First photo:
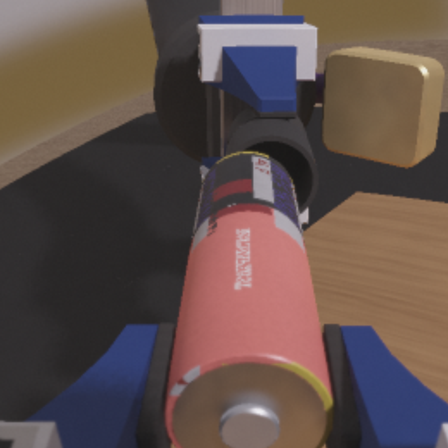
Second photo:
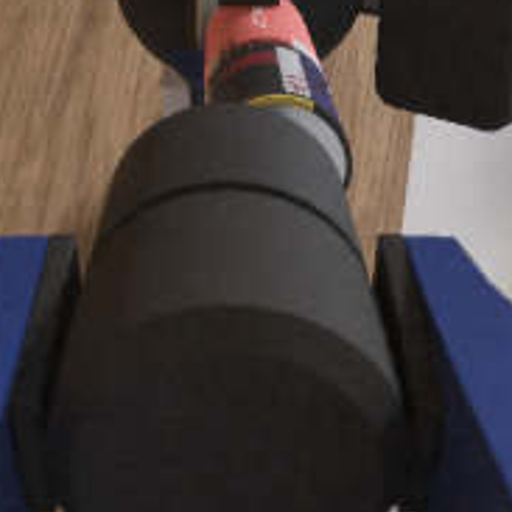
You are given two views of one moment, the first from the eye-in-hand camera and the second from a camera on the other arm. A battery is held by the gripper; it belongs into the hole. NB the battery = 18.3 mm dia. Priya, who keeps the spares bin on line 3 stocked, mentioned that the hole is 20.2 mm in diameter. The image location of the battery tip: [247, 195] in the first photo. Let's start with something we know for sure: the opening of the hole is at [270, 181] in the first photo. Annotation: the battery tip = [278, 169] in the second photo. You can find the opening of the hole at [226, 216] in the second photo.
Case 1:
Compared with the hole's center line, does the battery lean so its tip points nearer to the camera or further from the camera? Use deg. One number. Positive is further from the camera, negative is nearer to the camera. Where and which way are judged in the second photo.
+1
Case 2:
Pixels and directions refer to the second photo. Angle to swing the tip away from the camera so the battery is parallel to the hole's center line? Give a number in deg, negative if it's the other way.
-1
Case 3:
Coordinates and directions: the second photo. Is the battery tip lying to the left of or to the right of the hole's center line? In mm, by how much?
Right, 5.8 mm
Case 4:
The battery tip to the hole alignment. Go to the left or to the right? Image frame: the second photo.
Left
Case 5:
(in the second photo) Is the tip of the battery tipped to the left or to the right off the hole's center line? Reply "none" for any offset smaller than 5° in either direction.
none
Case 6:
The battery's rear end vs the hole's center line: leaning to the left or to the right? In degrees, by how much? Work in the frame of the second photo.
Left, 1°
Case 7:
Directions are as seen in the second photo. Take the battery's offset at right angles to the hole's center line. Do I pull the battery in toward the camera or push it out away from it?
Pull it in toward the camera, 5.8 mm.
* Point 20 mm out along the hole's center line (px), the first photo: [273, 212]
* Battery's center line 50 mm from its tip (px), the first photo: [248, 342]
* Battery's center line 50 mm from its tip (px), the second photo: [259, 60]
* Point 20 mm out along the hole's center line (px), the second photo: [226, 144]
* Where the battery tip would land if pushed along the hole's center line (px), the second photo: [290, 266]
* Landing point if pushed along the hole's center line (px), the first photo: [248, 156]
